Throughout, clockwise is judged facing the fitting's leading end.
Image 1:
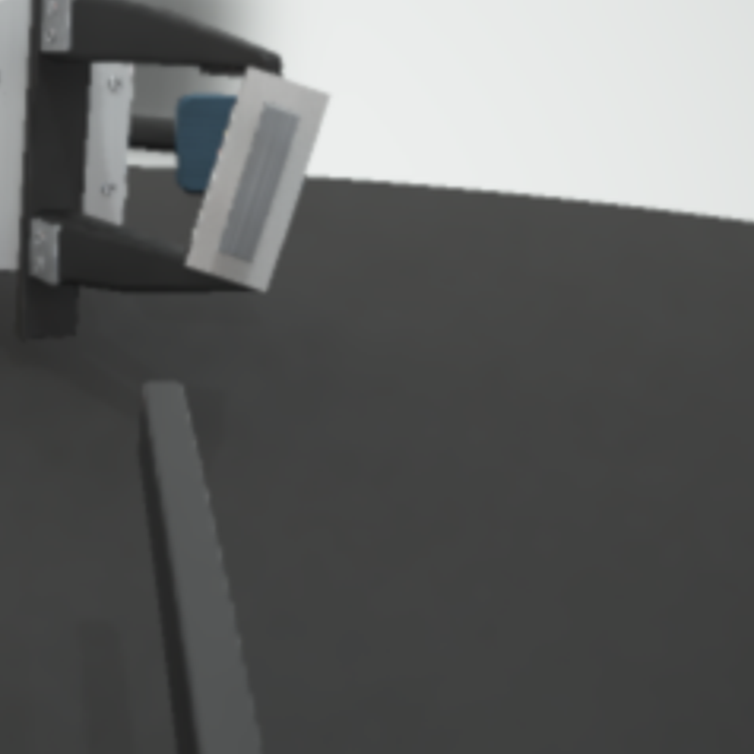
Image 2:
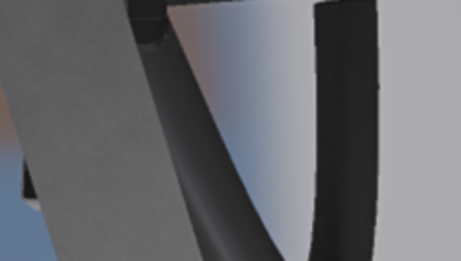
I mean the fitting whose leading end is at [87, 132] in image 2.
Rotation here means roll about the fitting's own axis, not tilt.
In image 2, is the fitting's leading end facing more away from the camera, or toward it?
Away

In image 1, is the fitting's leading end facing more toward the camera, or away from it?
Toward

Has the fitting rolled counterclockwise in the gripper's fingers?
No
